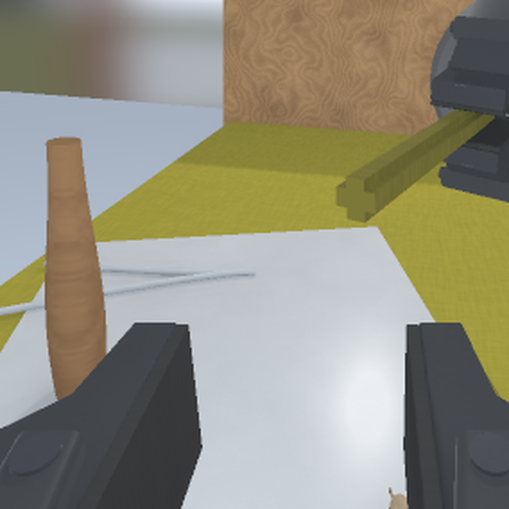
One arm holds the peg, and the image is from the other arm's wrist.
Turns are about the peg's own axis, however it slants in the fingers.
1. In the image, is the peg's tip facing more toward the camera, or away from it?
Toward

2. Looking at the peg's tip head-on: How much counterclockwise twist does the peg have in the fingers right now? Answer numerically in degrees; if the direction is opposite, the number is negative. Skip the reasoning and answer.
5
